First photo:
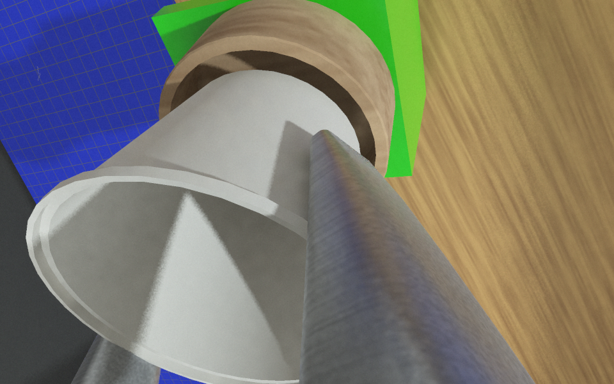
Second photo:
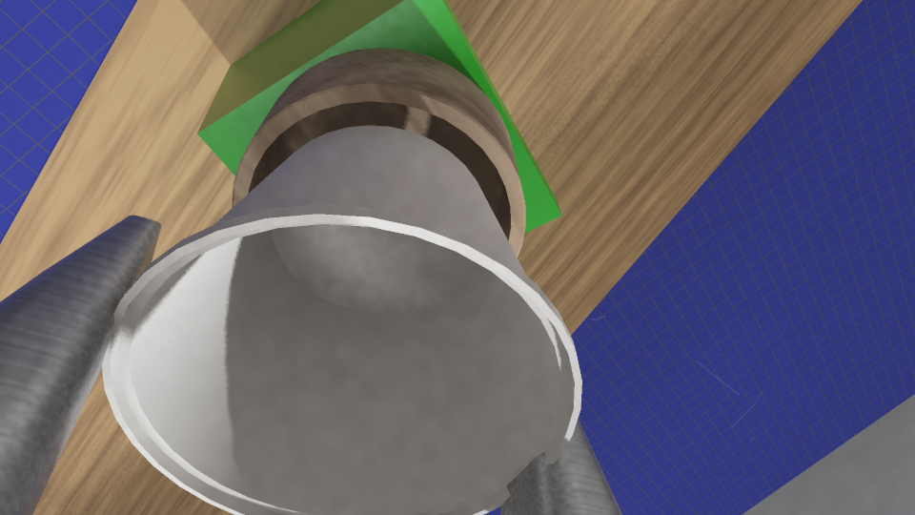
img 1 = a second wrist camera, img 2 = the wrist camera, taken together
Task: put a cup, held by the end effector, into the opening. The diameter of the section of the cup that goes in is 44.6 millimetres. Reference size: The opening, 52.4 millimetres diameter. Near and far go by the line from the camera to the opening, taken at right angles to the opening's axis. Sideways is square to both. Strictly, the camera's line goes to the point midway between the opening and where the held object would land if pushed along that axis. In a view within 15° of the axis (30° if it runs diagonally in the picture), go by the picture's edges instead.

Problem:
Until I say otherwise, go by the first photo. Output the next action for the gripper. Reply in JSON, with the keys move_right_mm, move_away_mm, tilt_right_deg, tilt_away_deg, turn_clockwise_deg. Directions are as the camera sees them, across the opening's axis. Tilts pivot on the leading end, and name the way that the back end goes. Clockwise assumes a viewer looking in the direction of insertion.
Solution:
{"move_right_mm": -0.5, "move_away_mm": -0.4, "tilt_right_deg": 0, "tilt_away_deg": 0, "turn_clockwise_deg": 0}
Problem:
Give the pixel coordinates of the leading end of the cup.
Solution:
(271, 151)
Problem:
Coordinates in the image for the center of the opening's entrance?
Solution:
(270, 149)
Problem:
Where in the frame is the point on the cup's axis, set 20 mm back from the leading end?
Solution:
(247, 207)
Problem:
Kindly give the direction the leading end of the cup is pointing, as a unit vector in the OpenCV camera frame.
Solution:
[0.21, -0.67, 0.71]
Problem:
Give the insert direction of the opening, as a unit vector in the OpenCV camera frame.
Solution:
[0.21, -0.67, 0.71]
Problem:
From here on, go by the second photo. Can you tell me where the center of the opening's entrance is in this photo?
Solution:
(381, 227)
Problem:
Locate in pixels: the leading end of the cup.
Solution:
(379, 230)
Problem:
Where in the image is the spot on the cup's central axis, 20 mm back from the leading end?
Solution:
(369, 292)
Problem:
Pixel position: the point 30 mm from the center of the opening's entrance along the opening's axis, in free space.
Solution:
(365, 329)
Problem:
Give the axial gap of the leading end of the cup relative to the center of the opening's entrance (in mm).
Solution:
0.1
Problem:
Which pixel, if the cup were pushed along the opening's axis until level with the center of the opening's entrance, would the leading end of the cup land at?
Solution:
(379, 229)
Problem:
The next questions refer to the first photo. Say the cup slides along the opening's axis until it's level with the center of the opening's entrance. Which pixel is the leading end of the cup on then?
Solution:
(271, 151)
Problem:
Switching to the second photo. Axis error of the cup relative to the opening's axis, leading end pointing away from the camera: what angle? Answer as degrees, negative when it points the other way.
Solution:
0
